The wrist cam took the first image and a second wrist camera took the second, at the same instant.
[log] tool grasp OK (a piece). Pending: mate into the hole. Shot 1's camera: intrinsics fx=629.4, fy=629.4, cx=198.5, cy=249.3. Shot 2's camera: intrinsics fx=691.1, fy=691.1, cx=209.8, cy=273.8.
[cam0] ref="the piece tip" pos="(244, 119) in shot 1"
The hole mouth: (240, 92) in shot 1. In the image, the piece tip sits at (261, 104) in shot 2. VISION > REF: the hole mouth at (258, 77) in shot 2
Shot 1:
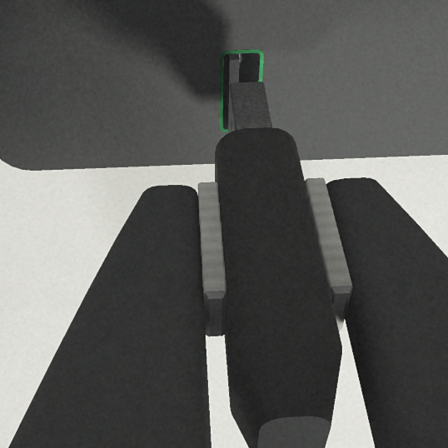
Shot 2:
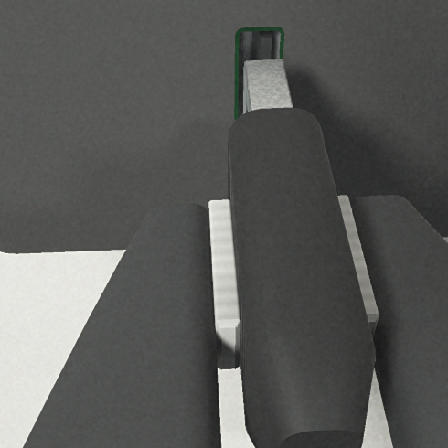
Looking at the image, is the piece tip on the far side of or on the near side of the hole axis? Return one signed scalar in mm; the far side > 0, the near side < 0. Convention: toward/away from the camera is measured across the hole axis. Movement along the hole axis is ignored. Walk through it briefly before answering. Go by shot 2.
Shot 2: tip at (261, 104), hole at (258, 77)
Shot 1: tip at (244, 119), hole at (240, 92)
Let g be the gap along the axis, d the offset away from shot 2's camera, and s the offset to the right in shot 2
s ≈ -0.1 mm
In shot 2 it looks 3.1 mm out along the axis: 0.53 g + 0.85 d = 3.1
In shot 1 it looks 3.6 mm out along the axis: 0.56 g - 0.83 d + 0.01 s = 3.6
Solving: g = 6.2 mm, d = -0.2 mm
Final answer: -0.2
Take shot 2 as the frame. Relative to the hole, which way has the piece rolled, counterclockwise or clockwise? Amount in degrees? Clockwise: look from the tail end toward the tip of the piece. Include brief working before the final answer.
Across its tip, its midline runs from (242, 105) to (280, 103)
Matched to the hole, that would run from (242, 105) to (280, 103)
So it's rolled about 0°
Final answer: 0°
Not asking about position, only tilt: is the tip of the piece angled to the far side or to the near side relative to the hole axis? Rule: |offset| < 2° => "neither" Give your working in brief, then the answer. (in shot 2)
If it were straight, the piece would be seen about 34° from end-on
It's seen about 34° from end-on
Its tail end leans 34 - 34 = 0°
Final answer: neither
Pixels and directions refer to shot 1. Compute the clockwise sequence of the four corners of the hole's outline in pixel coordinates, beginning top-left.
(223, 53), (260, 52), (255, 128), (222, 129)
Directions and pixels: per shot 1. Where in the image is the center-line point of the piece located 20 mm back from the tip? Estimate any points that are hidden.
(260, 224)
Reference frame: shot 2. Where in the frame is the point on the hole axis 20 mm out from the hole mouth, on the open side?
(274, 180)
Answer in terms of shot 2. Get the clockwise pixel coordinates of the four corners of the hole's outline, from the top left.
(239, 31), (280, 30), (275, 118), (237, 119)
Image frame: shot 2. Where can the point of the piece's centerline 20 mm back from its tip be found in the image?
(279, 219)
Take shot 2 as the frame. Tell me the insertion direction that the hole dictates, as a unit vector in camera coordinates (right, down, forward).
[-0.04, -0.74, 0.68]
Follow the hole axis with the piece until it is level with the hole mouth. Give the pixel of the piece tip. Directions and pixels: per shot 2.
(257, 76)
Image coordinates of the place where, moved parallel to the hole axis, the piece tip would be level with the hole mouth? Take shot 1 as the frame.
(241, 93)
